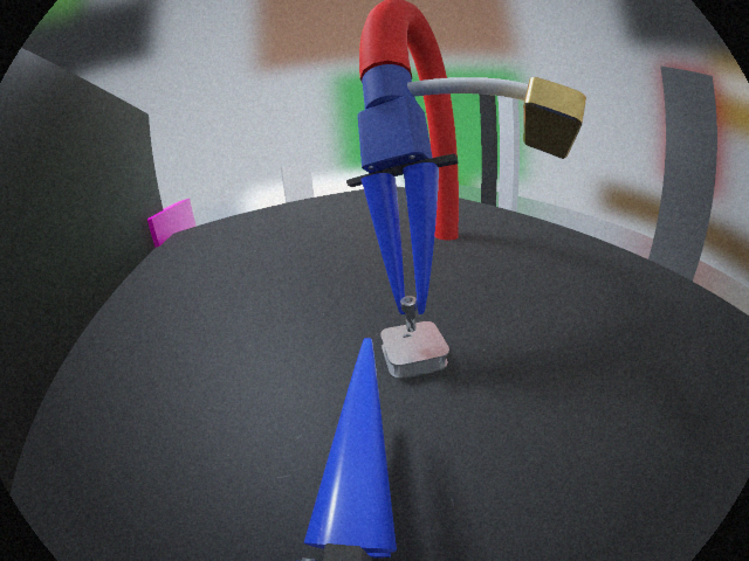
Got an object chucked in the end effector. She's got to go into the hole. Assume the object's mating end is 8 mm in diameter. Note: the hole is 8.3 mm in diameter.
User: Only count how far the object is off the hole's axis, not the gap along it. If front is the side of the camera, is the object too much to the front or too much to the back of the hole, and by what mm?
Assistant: Too much to the front, 11.4 mm.
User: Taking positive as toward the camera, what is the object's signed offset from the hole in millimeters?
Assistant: +11.4 mm
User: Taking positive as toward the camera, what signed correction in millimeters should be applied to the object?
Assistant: -11.4 mm
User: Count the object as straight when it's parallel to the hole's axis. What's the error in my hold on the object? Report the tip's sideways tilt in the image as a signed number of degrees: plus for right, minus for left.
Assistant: 4°
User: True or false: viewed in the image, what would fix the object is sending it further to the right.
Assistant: False
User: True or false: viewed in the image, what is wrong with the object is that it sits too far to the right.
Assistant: True
